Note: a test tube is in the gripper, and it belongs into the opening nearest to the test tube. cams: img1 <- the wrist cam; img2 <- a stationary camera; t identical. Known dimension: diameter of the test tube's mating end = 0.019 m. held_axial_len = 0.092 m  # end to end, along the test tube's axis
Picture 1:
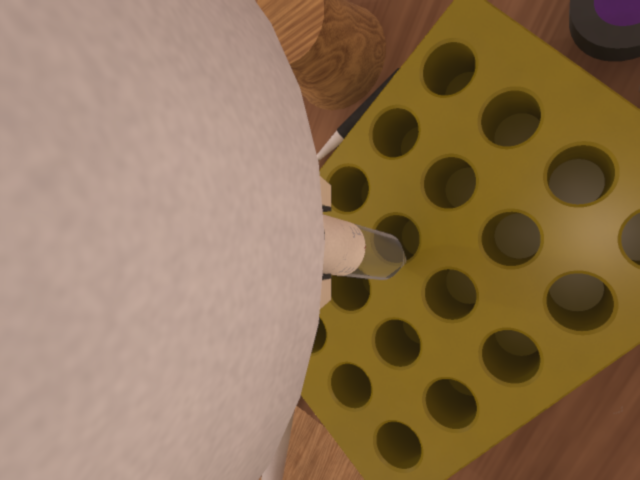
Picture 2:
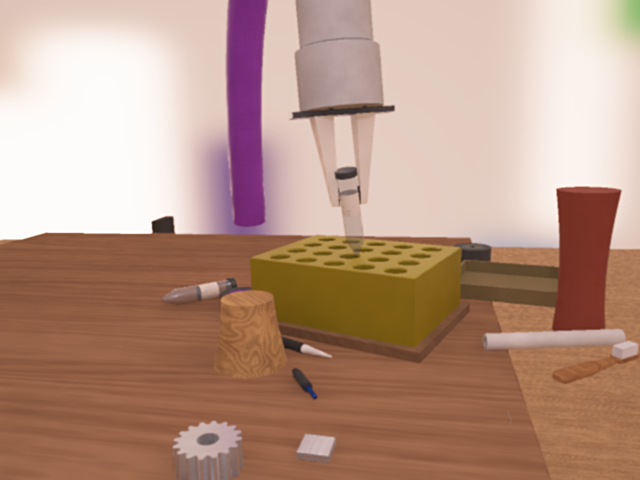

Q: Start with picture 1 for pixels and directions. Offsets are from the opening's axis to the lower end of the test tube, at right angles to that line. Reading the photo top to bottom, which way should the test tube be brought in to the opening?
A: Toward the top
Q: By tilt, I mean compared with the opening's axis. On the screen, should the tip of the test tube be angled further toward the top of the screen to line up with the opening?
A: Yes
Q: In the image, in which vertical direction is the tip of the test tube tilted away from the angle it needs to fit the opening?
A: Down
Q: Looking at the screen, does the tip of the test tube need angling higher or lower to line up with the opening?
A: Higher
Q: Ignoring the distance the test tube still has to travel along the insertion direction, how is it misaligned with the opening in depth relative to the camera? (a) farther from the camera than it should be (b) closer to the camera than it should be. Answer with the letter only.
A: b
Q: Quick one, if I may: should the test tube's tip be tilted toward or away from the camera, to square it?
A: Away
